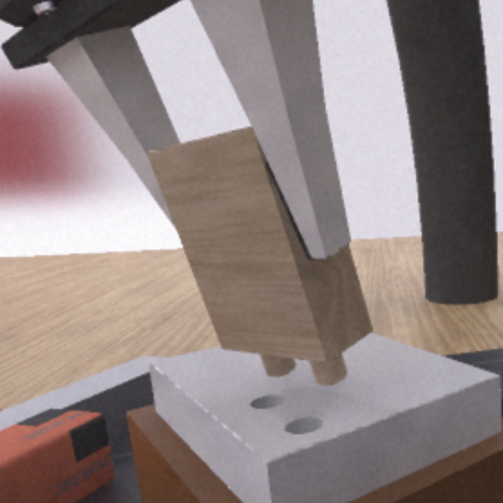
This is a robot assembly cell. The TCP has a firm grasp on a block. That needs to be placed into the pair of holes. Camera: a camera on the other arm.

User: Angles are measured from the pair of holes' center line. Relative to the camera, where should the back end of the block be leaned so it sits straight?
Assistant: Away from the camera
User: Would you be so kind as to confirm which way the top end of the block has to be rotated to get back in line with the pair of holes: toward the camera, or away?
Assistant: Away
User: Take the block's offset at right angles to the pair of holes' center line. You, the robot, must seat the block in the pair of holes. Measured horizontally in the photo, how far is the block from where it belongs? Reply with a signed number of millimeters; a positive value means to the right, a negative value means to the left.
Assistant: +5.9 mm
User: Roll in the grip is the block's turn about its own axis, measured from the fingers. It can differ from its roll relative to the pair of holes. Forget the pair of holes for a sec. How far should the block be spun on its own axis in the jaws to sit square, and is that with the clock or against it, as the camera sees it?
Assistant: 3 degrees with the clock
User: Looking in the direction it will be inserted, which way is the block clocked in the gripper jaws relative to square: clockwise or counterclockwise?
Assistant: Counterclockwise
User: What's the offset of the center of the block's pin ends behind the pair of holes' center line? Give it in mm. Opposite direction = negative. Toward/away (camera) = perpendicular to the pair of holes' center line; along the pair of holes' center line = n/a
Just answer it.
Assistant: 10.8
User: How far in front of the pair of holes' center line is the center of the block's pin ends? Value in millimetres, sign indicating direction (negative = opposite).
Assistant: -10.8
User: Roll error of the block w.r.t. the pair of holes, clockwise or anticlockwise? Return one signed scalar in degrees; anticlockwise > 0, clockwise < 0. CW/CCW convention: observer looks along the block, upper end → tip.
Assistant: 15
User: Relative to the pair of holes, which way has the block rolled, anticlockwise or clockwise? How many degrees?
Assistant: 15 degrees anticlockwise
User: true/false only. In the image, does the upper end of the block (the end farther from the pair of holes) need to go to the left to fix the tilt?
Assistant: false
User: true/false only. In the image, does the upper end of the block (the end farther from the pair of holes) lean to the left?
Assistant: true
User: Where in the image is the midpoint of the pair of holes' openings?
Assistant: (285, 413)
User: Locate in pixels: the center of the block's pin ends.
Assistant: (306, 374)
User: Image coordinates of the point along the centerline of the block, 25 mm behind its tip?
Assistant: (275, 283)
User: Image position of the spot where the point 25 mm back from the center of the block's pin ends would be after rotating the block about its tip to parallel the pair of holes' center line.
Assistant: (297, 277)
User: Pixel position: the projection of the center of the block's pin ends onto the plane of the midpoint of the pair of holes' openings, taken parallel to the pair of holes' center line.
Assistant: (308, 393)
